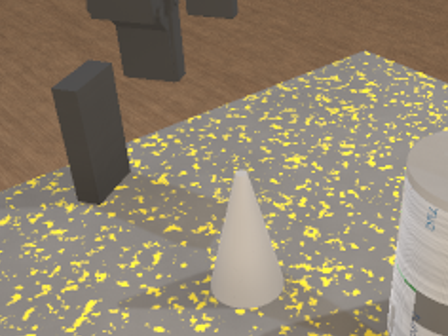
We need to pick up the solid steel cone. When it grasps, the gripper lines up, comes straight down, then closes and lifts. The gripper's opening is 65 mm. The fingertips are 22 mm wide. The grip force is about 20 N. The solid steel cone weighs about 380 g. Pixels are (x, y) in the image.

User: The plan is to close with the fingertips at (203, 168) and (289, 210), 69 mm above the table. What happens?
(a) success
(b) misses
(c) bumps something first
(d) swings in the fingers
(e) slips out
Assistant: a
